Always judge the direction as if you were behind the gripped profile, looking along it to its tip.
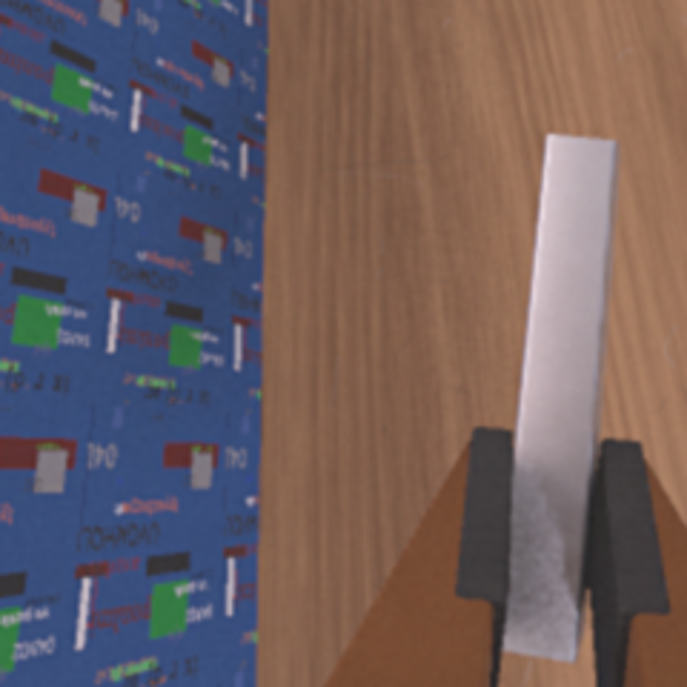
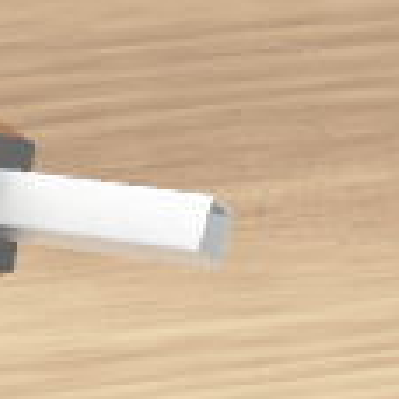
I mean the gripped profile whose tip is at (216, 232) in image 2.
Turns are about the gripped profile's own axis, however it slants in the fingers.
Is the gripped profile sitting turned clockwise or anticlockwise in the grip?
anticlockwise
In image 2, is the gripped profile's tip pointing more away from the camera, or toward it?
toward
